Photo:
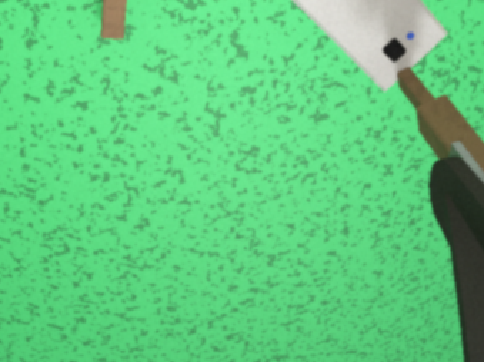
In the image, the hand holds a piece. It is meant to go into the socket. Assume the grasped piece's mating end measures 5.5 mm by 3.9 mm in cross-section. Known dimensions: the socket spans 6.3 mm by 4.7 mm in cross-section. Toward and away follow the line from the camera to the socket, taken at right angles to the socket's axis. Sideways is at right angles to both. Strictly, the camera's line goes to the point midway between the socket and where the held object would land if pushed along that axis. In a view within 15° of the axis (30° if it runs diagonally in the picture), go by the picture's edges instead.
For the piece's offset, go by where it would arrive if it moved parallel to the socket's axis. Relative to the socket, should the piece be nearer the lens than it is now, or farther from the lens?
Nearer

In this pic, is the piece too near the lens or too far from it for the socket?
Too far

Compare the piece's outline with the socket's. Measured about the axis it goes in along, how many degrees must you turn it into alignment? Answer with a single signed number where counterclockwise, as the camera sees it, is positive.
+25 degrees

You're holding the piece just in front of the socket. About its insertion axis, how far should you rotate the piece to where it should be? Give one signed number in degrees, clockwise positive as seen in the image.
-25°

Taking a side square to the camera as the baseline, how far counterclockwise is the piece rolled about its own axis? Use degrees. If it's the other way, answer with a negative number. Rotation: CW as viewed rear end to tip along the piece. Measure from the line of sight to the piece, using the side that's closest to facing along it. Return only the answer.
-22

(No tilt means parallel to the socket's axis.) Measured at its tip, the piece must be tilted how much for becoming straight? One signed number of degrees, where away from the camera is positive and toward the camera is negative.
+2°
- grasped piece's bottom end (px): x=404, y=77
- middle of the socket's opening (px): x=394, y=50
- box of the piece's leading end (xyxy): [395, 65, 412, 88]
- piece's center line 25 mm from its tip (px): x=451, y=138
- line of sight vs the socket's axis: 39°
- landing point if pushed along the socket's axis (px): x=403, y=76
